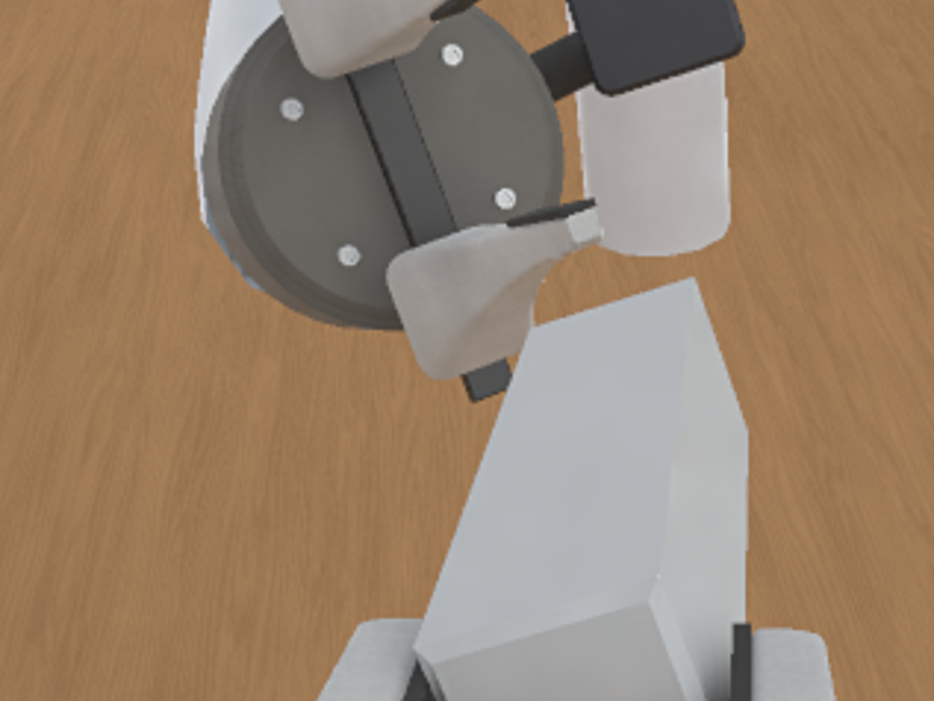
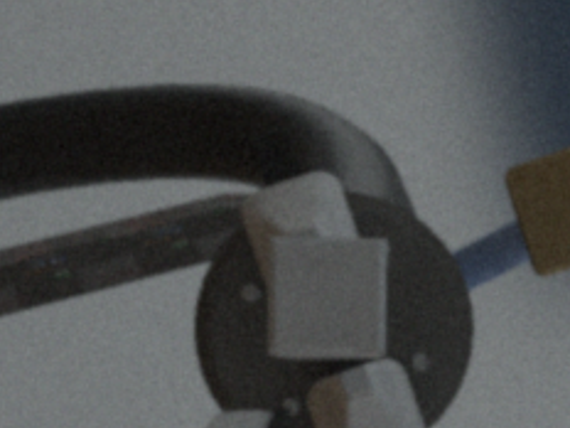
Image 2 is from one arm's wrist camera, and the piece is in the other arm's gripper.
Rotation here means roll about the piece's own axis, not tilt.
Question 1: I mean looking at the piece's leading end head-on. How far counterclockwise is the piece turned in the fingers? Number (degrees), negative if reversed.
-20

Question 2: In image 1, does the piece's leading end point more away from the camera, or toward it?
Away

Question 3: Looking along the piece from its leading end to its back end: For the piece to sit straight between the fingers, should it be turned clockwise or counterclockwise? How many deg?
Counterclockwise, 20°
